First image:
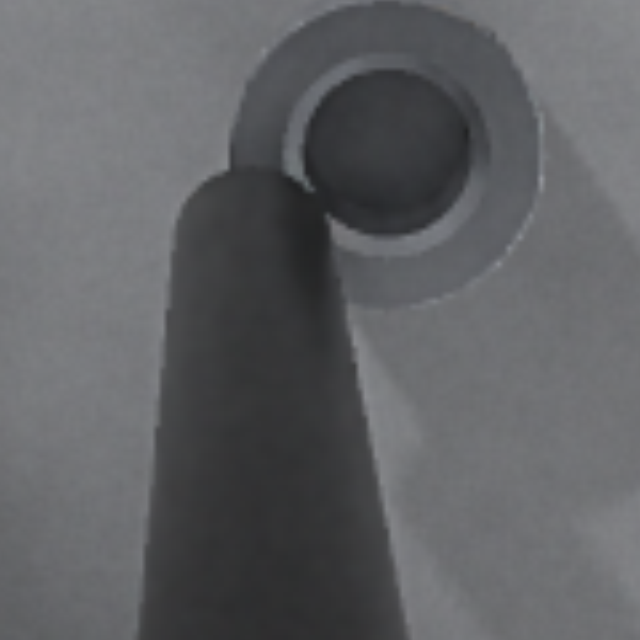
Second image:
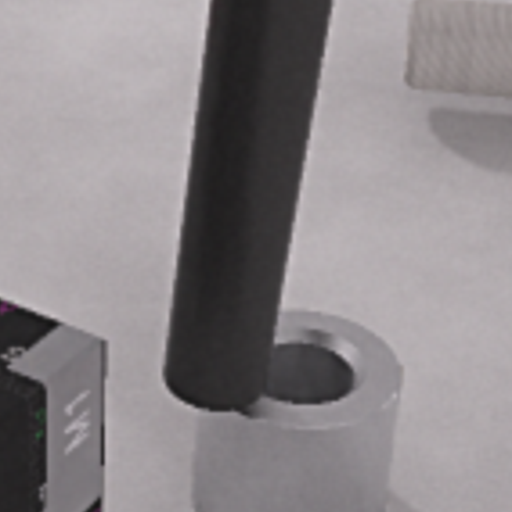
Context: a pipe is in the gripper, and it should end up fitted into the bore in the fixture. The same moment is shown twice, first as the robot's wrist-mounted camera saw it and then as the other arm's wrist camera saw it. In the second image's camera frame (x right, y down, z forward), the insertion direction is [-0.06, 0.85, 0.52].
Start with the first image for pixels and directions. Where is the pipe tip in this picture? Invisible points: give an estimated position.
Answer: x=252, y=243
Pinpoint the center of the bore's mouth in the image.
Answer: x=387, y=156
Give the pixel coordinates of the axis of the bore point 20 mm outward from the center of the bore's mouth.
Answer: x=388, y=185
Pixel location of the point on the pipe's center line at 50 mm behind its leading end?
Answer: x=260, y=409
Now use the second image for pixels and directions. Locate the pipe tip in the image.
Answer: x=214, y=376
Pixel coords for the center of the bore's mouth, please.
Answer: x=301, y=364
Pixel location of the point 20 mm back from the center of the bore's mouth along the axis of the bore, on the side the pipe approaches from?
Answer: x=310, y=257
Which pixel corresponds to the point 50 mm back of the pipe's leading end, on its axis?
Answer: x=256, y=100
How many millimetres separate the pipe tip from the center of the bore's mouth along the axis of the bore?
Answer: 3.1 mm
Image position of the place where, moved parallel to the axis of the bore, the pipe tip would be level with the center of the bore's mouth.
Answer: x=213, y=392
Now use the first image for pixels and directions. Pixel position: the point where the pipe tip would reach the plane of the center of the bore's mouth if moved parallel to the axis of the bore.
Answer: x=254, y=238
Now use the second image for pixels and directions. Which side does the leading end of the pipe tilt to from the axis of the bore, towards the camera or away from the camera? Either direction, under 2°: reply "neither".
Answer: away
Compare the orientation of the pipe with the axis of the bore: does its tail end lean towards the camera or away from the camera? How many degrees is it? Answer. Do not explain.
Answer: towards, 4.7°
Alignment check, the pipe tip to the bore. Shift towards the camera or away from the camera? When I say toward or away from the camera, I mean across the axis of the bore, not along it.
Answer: away
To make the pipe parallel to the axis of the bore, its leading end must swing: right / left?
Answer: right
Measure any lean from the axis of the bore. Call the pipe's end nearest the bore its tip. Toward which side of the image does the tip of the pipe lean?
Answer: Left
